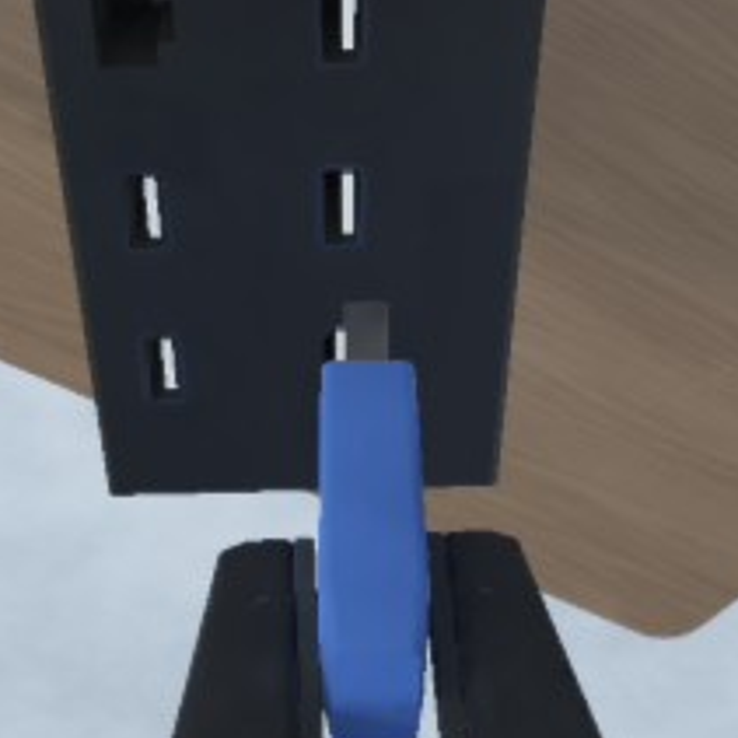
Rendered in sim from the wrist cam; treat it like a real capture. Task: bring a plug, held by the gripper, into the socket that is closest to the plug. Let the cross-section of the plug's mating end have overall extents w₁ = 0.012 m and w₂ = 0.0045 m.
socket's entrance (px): (341,207)
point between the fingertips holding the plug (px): (367,545)
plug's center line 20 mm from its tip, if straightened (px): (375,481)
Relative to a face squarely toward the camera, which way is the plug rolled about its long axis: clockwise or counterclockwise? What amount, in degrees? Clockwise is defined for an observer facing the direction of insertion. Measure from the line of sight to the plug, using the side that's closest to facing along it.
2° clockwise
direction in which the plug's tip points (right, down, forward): [0.01, -0.54, 0.84]
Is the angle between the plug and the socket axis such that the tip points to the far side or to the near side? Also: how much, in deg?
3° to the far side
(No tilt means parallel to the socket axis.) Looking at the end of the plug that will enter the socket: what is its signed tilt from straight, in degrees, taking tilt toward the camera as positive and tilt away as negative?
-3°
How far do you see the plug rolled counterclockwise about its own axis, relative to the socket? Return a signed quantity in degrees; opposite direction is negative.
0
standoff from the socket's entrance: 28.4 mm
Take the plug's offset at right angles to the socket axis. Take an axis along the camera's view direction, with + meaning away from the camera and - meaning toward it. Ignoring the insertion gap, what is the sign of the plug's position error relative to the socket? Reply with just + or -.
-
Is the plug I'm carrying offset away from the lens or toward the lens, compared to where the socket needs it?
It's offset toward the lens.
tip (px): (365,341)
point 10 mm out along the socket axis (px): (344,257)
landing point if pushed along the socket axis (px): (353,187)
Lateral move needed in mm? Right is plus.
-1.8 mm
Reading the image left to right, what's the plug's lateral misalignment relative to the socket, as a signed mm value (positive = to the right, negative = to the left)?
+1.8 mm
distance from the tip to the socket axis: 3.6 mm
